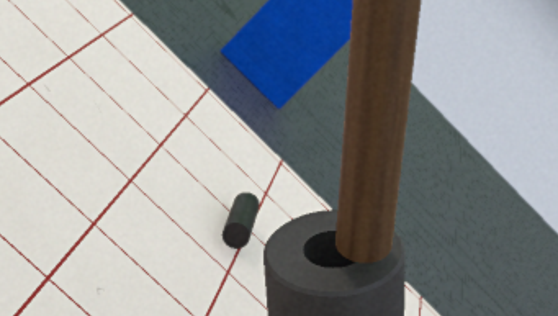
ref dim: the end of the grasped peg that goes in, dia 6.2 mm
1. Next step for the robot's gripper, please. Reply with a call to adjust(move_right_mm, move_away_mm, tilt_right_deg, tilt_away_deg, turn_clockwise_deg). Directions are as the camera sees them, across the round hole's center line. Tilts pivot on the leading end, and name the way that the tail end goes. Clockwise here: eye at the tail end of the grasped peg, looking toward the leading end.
adjust(-3.3, 1.4, -4, 7, 0)
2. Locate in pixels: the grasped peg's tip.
[363, 243]
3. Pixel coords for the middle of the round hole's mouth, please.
[334, 248]
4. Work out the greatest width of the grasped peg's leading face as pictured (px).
57 px
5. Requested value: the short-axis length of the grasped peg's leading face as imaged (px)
39 px
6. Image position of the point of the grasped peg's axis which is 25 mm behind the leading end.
[382, 51]
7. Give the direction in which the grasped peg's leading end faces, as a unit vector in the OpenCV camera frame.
[-0.06, 0.69, 0.72]
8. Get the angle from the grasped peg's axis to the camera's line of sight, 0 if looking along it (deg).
47°
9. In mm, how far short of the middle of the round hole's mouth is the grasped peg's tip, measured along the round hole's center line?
1.8 mm
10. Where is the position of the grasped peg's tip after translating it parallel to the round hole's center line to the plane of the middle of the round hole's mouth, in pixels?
[363, 256]
